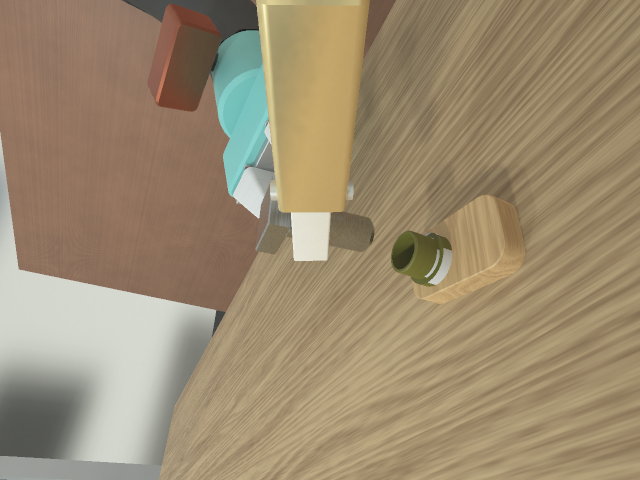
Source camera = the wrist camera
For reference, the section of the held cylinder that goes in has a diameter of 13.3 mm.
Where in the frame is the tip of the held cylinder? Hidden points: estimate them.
(368, 235)
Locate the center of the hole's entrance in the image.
(402, 251)
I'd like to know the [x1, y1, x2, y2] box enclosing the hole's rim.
[392, 233, 414, 269]
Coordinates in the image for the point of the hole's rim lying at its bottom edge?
(397, 268)
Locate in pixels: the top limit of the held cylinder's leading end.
(371, 223)
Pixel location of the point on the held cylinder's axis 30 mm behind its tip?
(291, 218)
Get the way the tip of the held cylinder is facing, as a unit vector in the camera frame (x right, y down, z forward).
[0.94, 0.20, 0.29]
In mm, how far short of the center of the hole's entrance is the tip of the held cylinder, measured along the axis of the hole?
13 mm
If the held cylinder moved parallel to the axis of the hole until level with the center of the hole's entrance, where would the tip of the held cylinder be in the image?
(398, 245)
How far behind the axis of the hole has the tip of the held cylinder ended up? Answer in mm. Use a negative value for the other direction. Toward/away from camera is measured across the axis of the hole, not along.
4
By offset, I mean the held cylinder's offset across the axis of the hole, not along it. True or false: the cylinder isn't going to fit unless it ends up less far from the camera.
True
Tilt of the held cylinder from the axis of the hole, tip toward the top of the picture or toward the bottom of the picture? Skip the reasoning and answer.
Up
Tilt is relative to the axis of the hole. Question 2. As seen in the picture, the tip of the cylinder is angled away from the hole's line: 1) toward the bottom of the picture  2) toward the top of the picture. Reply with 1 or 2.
2
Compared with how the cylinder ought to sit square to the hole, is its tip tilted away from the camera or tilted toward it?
Toward it
